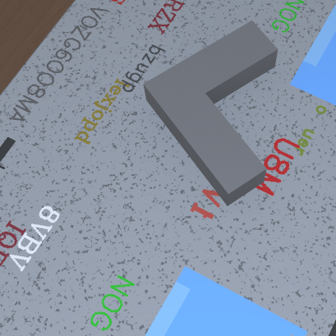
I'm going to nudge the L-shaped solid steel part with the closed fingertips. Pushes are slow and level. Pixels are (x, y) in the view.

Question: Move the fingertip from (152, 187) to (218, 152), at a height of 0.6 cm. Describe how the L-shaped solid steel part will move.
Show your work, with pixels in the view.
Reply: In the view, it goes mostly right.
The center of mass is at (213, 105).
The push's line passes below the center of mass.
Pushing right, below the center of mass, turns it counterclockwise.
Answer: It slides, and turns counterclockwise by about 20° (seen from above).
